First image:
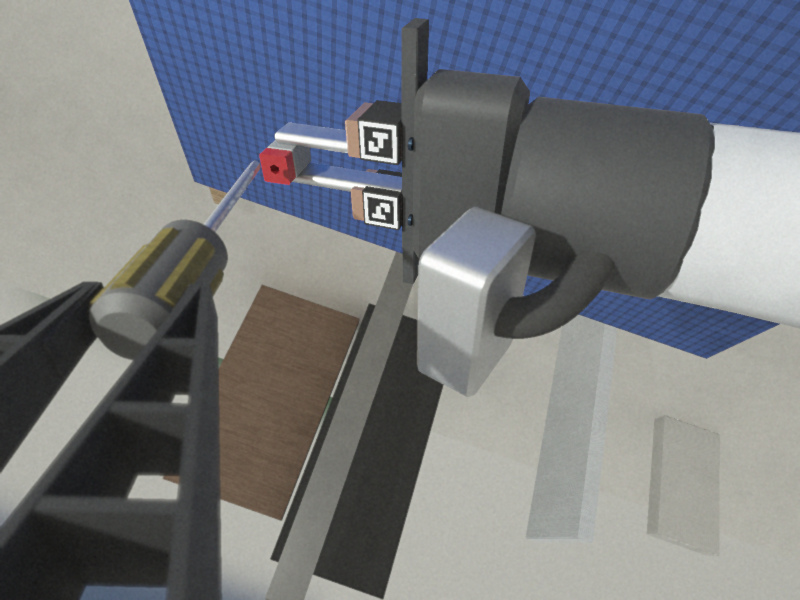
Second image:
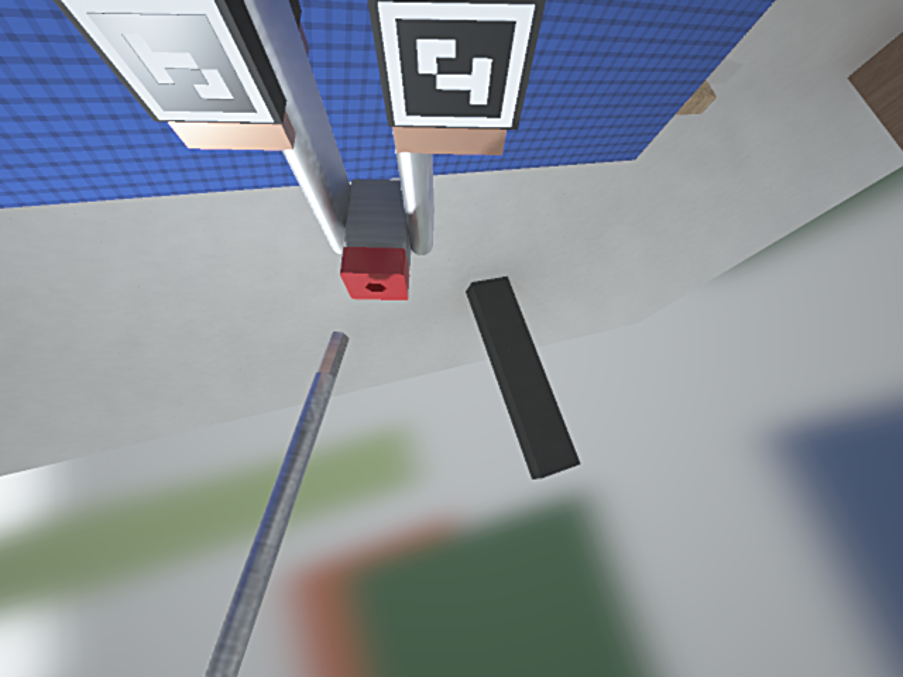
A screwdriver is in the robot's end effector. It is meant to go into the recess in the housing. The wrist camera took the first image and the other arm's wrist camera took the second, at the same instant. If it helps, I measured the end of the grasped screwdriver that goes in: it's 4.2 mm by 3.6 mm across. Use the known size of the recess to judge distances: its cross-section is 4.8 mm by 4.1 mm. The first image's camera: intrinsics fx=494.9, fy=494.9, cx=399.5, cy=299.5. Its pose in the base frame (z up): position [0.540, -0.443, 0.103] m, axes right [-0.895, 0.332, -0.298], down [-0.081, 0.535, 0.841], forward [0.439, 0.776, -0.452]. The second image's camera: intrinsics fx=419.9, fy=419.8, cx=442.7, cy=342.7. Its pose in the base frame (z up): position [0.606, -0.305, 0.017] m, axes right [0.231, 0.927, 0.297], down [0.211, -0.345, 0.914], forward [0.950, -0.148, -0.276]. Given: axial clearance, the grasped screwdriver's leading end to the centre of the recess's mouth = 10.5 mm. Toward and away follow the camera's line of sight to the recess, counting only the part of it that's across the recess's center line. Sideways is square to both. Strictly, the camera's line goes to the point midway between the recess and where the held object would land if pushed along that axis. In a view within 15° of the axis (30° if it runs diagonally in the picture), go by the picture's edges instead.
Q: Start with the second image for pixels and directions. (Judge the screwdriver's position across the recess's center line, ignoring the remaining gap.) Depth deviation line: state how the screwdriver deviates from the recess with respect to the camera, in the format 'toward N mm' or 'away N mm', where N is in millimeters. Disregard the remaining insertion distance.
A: away 3.2 mm
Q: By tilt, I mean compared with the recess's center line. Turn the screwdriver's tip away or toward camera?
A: toward
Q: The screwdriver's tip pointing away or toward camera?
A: away
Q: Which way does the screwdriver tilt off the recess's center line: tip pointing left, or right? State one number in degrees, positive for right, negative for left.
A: 10
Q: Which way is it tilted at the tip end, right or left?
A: right
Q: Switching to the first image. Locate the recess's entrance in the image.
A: (274,169)
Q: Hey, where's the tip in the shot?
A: (256,165)
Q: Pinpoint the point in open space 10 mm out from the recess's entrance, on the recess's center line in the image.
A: (263,180)
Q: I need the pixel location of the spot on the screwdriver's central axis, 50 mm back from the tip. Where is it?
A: (215,219)
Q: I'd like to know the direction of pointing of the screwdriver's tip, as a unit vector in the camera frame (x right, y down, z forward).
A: [0.02, -0.57, 0.82]
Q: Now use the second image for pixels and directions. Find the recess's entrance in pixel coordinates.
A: (375,287)
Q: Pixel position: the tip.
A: (340,336)
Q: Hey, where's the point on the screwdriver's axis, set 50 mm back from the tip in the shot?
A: (239,622)
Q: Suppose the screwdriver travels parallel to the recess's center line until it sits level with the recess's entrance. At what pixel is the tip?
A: (345,290)
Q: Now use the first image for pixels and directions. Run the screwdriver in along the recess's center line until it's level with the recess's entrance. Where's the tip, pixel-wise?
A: (268,153)
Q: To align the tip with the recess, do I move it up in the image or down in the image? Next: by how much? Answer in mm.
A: down, 6.2 mm
